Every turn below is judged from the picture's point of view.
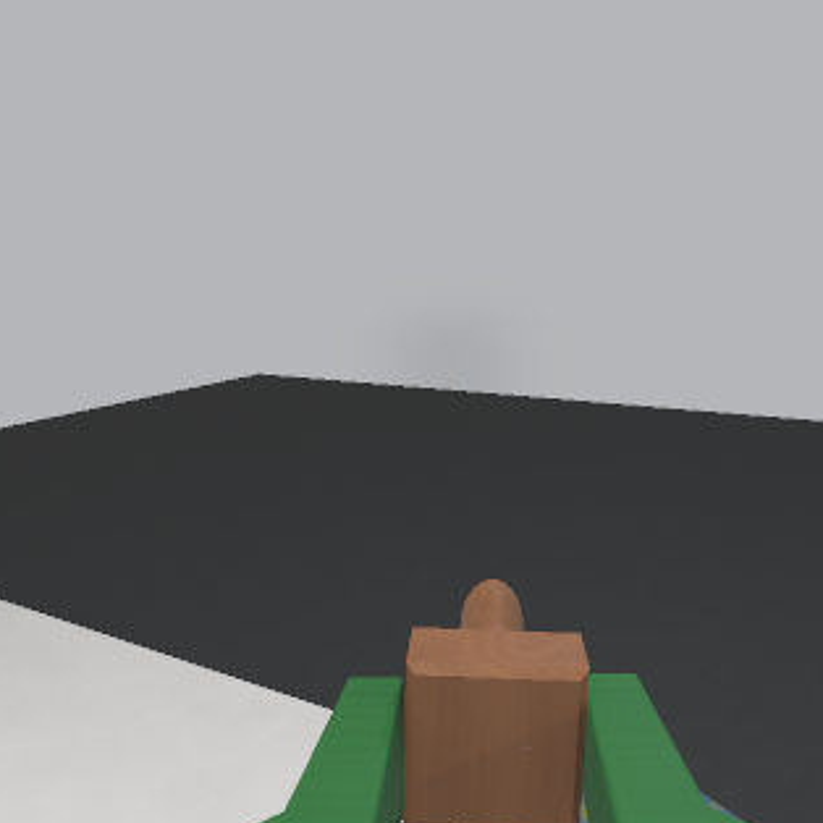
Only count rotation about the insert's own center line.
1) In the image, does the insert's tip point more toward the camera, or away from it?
Away
